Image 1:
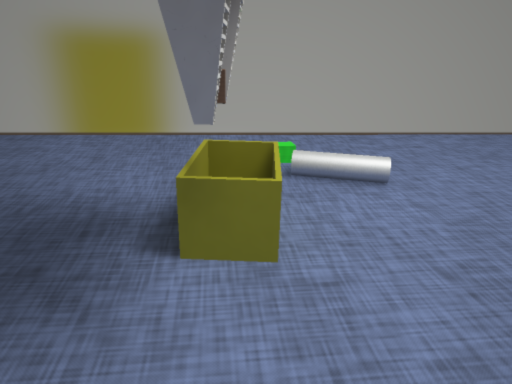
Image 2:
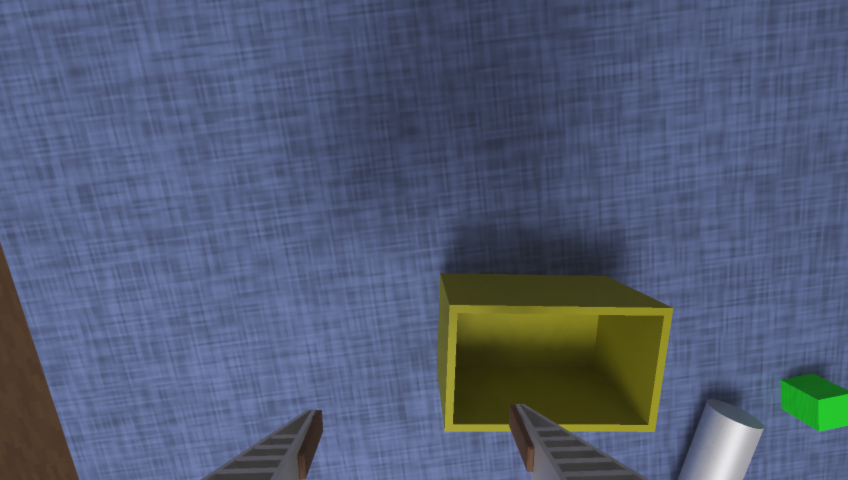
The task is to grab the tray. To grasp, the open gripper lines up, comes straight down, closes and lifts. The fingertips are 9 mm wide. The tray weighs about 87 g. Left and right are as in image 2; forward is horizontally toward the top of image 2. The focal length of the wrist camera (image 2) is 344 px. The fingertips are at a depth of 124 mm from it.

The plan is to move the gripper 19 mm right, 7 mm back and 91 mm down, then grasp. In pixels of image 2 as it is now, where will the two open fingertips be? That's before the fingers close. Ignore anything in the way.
(392, 330) and (499, 328)

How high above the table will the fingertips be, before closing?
12 mm

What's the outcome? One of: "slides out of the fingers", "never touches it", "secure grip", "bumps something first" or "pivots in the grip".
secure grip

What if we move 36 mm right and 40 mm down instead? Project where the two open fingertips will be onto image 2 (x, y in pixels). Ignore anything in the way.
(422, 361) and (561, 358)

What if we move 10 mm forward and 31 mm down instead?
(340, 352) and (491, 348)

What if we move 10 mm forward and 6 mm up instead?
(316, 405) and (515, 400)

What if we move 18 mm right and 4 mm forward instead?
(372, 408) and (557, 403)
